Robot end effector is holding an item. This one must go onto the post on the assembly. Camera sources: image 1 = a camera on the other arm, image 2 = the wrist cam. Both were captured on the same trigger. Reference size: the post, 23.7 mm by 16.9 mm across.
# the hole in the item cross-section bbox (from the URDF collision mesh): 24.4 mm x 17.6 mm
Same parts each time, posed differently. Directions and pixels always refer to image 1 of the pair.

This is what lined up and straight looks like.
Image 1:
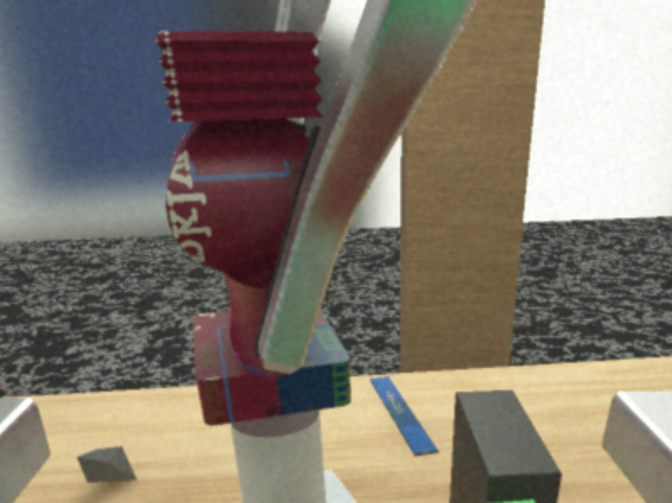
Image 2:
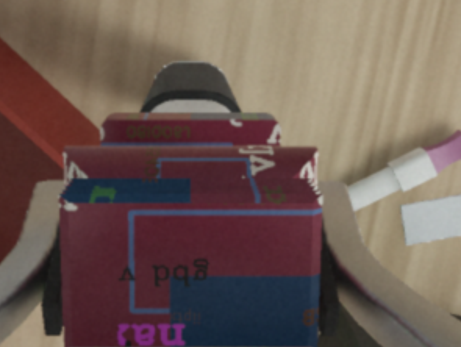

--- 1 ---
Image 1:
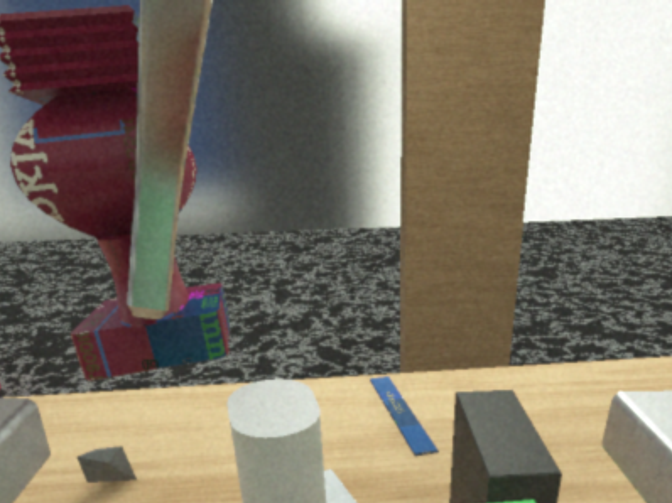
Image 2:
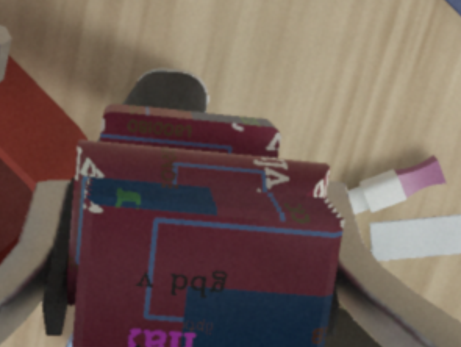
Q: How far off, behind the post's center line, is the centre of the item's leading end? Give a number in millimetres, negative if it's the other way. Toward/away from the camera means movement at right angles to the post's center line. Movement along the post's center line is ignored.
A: 15.1
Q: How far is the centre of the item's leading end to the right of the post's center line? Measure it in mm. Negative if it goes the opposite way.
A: -18.1
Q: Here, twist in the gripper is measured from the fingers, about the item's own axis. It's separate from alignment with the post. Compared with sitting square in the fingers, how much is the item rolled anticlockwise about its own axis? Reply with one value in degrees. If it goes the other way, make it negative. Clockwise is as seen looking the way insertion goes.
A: -6

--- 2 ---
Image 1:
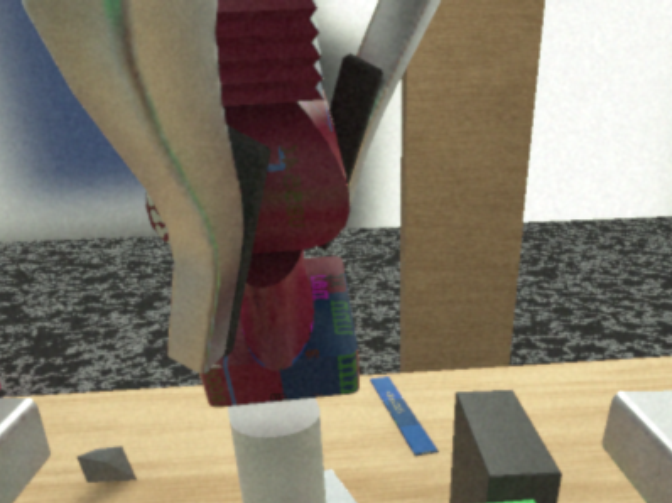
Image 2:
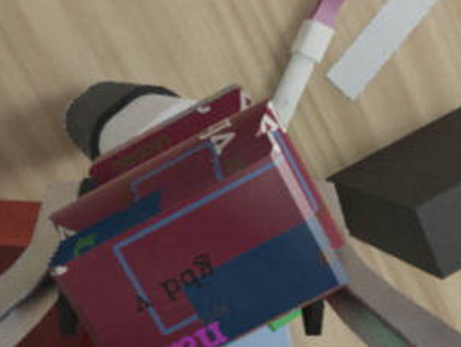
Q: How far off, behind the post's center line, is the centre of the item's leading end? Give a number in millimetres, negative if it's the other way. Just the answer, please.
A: -1.4
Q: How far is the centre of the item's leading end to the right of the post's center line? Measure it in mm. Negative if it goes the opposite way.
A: 3.2
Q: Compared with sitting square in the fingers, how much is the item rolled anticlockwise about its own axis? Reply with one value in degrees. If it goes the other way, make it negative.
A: 29

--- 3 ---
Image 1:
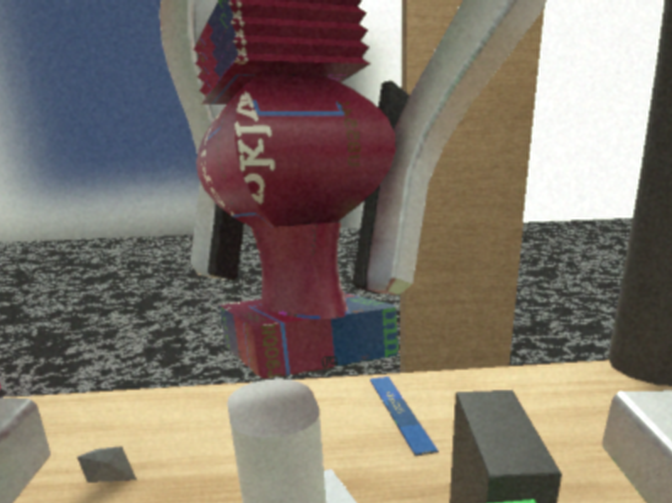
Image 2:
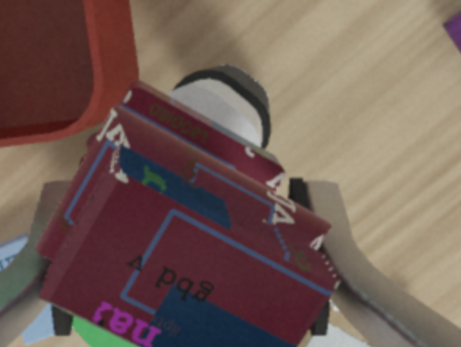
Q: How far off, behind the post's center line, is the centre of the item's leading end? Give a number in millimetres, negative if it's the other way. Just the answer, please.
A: 0.7
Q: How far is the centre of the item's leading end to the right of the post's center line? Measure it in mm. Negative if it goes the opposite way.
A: 7.2
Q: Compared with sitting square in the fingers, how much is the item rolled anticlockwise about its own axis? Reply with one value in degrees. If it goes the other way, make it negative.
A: -30
